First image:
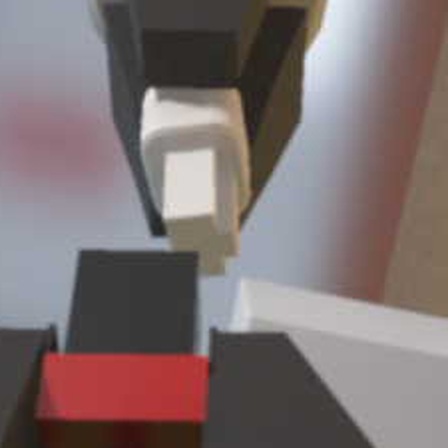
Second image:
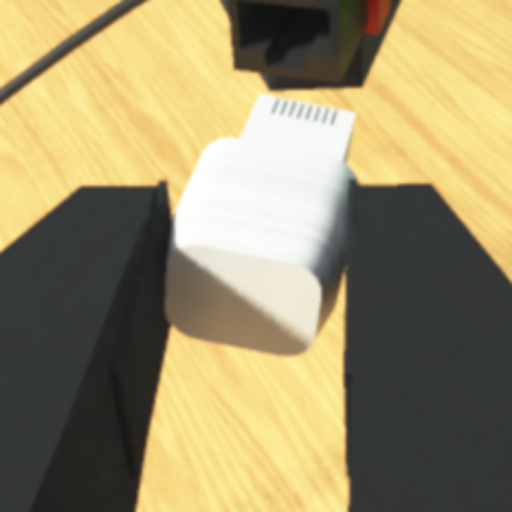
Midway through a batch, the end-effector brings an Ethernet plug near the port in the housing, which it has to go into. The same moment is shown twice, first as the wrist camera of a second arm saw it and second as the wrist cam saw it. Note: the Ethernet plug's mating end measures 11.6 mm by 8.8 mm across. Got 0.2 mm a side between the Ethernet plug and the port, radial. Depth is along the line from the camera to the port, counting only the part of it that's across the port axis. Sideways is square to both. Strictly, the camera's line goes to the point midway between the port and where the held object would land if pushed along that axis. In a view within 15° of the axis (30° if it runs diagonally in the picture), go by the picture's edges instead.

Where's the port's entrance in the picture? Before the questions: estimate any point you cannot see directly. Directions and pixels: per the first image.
(143, 289)
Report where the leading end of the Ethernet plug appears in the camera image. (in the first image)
(195, 248)
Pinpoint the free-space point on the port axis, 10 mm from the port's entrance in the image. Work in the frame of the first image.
(148, 229)
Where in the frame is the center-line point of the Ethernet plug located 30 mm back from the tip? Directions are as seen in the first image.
(197, 114)
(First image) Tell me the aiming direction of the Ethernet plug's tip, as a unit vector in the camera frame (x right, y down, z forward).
[0.04, 0.73, -0.68]
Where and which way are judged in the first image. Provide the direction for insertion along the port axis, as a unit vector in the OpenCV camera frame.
[0.01, 0.78, -0.62]
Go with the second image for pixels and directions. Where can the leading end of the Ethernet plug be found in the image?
(305, 125)
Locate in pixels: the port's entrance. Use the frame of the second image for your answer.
(283, 29)
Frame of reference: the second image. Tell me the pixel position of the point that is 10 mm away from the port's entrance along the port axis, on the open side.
(259, 69)
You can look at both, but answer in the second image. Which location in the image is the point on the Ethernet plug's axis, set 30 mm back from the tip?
(247, 286)
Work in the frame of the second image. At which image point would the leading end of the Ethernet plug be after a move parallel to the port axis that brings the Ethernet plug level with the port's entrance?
(330, 74)
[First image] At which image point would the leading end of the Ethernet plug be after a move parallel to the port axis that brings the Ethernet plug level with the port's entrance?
(192, 320)
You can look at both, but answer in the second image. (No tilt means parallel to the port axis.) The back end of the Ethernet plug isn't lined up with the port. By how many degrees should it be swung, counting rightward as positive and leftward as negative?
-3°
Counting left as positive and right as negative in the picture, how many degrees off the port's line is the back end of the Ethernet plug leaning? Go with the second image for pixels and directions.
-3°
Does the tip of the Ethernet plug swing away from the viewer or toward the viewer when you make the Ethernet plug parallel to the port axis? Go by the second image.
toward
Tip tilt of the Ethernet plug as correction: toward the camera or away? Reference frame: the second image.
As correction, the tip should be tilted 4° toward the camera.
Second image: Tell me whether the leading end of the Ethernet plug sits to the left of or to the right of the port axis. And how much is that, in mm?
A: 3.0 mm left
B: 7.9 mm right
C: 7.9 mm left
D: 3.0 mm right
B
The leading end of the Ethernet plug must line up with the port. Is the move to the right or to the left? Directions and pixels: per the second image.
left
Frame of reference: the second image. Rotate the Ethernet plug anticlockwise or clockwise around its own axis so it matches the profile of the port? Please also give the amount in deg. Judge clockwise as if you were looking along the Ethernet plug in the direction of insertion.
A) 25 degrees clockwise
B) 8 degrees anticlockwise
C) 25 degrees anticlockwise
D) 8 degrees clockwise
B
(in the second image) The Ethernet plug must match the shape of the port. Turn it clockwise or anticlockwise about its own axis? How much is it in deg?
anticlockwise, 8 degrees
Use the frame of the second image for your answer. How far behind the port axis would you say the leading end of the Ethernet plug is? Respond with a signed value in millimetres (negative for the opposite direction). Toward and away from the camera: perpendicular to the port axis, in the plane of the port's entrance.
2.5
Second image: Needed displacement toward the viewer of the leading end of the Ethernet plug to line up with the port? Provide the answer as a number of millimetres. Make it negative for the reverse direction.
2.5
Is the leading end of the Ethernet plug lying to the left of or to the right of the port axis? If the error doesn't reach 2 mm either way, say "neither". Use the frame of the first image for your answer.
right
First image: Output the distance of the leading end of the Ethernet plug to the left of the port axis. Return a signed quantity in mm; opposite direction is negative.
-6.3
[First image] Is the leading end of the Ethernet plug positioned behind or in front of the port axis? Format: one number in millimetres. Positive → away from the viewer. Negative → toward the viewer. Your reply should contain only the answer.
5.4
